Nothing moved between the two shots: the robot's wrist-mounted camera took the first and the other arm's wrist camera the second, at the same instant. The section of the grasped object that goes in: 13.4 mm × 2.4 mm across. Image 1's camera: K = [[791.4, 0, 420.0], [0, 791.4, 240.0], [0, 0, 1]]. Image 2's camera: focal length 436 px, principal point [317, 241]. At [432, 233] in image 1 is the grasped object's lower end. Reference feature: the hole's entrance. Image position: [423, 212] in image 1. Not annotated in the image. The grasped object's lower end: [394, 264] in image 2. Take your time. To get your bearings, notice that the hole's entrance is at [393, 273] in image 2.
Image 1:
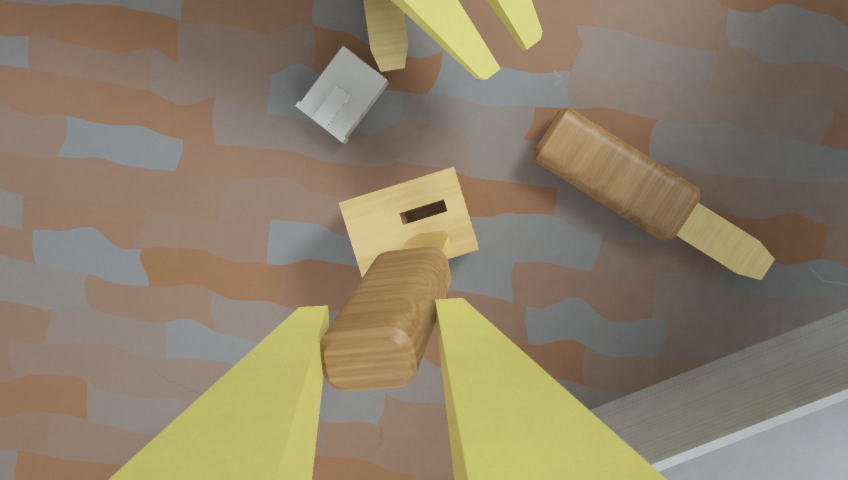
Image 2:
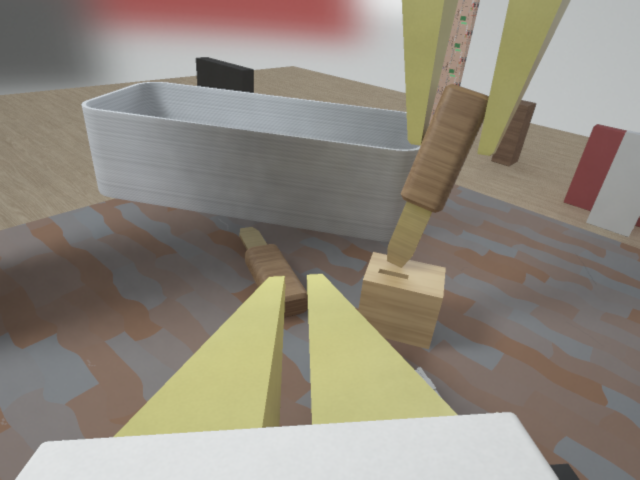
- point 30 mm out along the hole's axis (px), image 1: [417, 213]
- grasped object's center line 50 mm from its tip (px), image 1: [401, 292]
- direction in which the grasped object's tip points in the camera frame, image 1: [0.17, -0.32, 0.93]
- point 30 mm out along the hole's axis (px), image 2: [403, 221]
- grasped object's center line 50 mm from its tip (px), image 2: [433, 173]
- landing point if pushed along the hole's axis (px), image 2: [394, 266]
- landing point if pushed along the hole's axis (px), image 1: [432, 233]

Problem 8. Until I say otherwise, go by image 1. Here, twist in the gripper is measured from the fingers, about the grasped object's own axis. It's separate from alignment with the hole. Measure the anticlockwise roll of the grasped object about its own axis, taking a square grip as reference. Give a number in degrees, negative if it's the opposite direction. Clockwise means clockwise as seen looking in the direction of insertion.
8

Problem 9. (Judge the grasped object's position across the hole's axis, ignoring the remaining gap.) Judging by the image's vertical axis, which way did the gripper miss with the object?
Down

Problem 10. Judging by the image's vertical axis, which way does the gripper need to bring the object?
Up

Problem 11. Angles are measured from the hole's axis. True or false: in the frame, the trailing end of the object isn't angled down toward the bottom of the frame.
False

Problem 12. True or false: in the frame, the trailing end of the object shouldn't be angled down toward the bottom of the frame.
True

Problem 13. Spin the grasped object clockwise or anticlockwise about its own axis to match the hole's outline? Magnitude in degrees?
anticlockwise, 9°

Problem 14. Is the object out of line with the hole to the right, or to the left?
right

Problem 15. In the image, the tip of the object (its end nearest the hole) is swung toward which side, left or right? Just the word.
right

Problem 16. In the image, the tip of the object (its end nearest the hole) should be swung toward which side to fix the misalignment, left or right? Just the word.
left
